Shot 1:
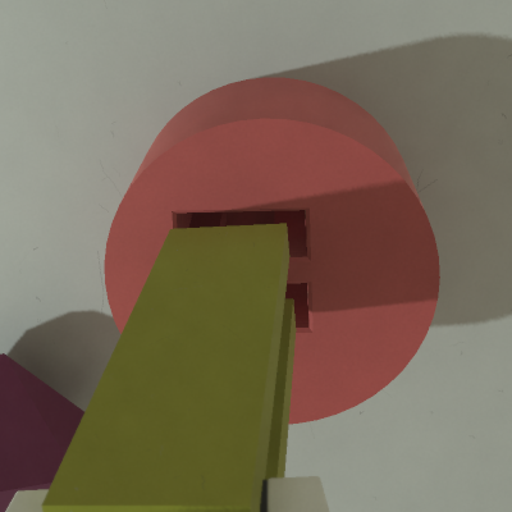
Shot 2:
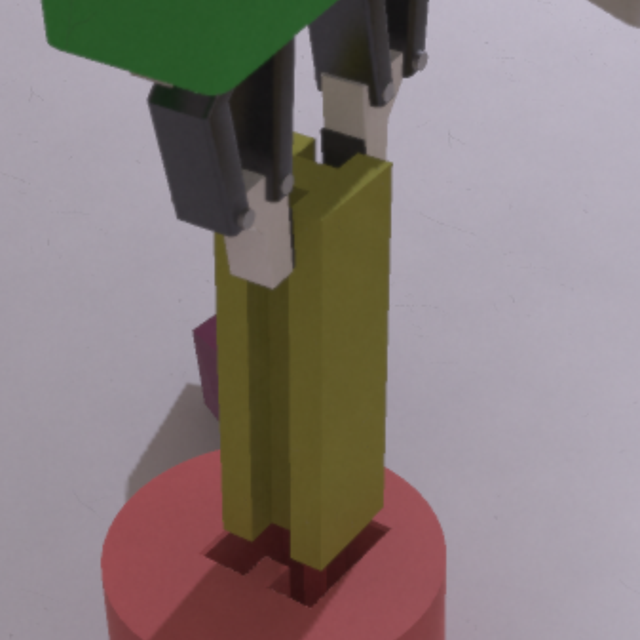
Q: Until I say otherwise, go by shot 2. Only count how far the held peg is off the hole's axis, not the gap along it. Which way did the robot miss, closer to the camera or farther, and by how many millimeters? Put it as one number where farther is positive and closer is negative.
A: +0.8 mm
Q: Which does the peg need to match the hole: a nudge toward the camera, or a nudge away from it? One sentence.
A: It needs a nudge toward the camera.
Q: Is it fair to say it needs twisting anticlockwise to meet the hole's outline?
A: No
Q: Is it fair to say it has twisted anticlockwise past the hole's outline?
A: Yes
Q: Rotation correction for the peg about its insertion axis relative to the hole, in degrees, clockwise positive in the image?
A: +3
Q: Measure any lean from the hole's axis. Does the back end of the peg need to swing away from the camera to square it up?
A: No
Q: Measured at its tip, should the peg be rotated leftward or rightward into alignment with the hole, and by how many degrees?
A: Rightward, 2°
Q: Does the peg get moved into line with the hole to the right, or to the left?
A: left
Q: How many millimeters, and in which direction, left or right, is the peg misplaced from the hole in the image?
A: 2.4 mm, right
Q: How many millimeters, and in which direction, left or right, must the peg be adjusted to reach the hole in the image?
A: 2.4 mm, left
